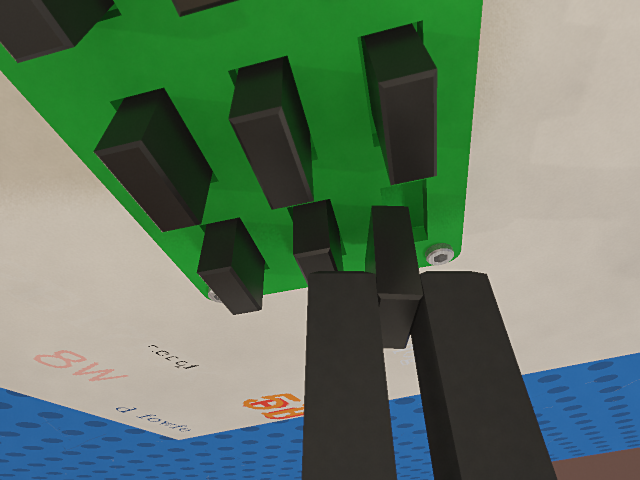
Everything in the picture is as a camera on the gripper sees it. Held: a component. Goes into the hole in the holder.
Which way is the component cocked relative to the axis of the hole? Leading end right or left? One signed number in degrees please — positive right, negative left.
5
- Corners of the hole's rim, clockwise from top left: (380, 188), (426, 178), (427, 239), (388, 246)
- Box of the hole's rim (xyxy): [380, 178, 427, 246]
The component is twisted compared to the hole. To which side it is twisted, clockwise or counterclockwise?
Clockwise
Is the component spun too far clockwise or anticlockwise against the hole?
clockwise
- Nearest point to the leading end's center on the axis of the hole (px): (409, 229)
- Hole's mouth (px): (405, 216)
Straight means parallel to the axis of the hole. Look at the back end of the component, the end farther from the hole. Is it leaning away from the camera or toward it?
Toward it
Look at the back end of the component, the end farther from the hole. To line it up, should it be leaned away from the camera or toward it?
Away
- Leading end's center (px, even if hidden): (384, 234)
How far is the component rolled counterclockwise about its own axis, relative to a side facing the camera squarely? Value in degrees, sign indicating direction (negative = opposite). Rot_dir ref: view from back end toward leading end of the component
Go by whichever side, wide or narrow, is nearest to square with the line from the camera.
-10
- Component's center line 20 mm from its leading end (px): (392, 316)
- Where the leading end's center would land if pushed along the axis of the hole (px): (381, 220)
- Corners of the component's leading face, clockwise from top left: (374, 205), (404, 206), (393, 259), (367, 258)
